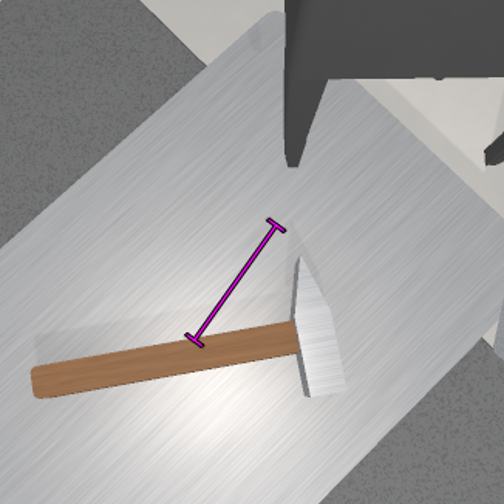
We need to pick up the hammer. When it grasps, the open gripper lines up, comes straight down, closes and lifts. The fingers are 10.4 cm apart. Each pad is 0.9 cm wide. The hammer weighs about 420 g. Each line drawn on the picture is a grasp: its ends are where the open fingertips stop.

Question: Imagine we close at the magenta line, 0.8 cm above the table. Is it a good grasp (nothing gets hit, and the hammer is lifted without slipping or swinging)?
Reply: No
